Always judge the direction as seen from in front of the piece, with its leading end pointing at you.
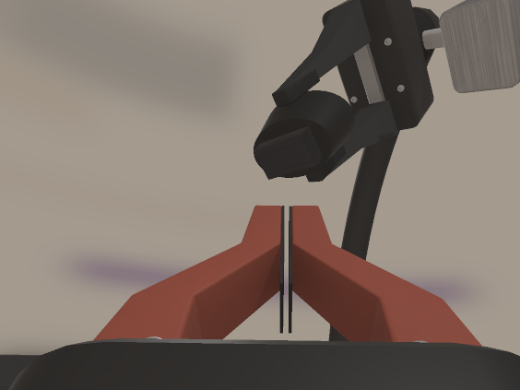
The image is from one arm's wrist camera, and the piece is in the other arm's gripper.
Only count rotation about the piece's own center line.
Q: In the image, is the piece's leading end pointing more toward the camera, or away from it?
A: toward
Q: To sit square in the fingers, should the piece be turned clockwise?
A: yes
